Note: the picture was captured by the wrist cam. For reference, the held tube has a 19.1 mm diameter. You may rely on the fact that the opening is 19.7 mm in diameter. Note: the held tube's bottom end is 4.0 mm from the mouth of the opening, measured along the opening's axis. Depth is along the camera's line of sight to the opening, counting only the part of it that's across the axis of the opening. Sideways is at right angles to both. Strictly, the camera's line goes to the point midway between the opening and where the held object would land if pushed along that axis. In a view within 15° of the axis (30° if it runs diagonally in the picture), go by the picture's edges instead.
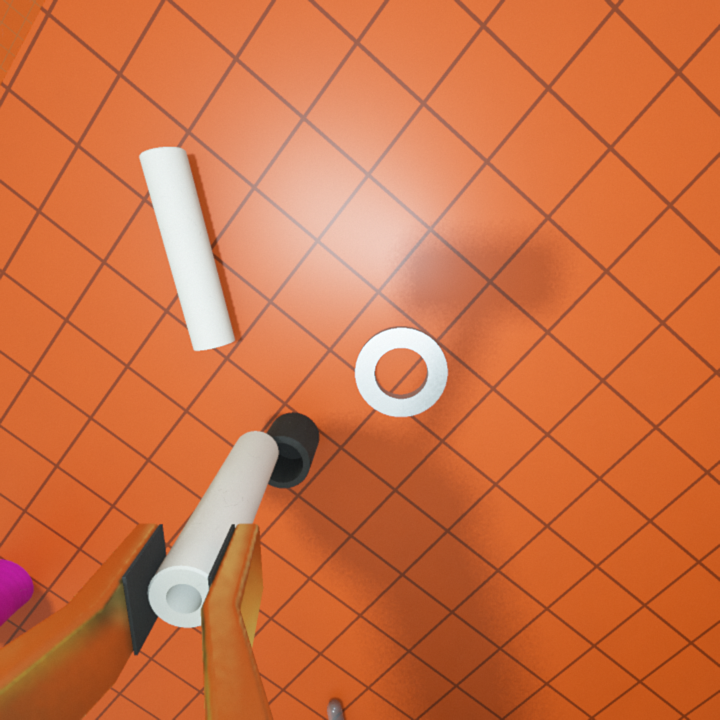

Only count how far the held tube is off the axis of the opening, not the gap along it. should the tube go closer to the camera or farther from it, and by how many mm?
farther from the camera, 1.7 mm

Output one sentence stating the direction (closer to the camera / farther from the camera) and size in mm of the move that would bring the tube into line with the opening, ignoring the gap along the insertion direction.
Move it 1.7 mm farther from the camera.

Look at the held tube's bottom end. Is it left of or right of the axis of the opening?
left

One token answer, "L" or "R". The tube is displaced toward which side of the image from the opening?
L

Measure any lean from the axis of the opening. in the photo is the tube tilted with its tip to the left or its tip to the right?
left
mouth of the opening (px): (281, 463)
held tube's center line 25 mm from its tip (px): (242, 480)
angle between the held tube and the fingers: 0.0°
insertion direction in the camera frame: [0.06, -0.24, 0.97]
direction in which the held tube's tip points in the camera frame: [0.00, -0.25, 0.97]
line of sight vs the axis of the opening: 29.6°
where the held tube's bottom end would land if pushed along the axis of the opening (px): (259, 447)
